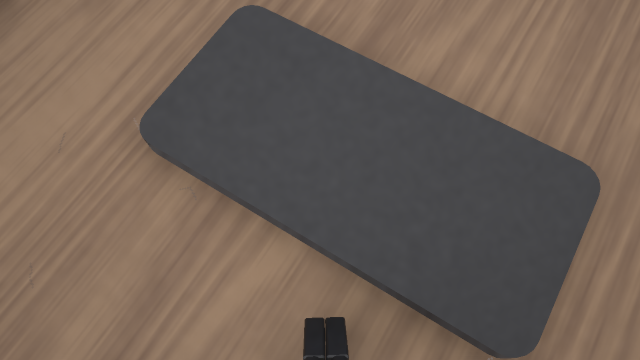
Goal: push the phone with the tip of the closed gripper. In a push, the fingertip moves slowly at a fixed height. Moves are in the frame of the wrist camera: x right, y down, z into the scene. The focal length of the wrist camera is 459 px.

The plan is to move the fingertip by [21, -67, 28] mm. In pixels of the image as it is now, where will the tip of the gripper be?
[378, 144]

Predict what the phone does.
It slides, and turns counterclockwise by about 15° (seen from above).
